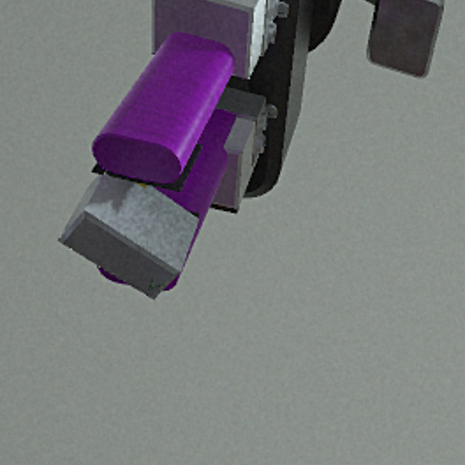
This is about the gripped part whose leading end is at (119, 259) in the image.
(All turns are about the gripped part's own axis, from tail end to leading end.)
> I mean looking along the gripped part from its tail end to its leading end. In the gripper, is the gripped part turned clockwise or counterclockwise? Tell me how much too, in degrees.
counterclockwise, 31°
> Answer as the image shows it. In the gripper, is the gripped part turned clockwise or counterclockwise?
clockwise
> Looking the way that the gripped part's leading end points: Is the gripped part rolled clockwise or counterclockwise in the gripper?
counterclockwise
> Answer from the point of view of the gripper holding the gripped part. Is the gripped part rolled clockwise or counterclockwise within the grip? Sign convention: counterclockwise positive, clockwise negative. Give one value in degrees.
+31
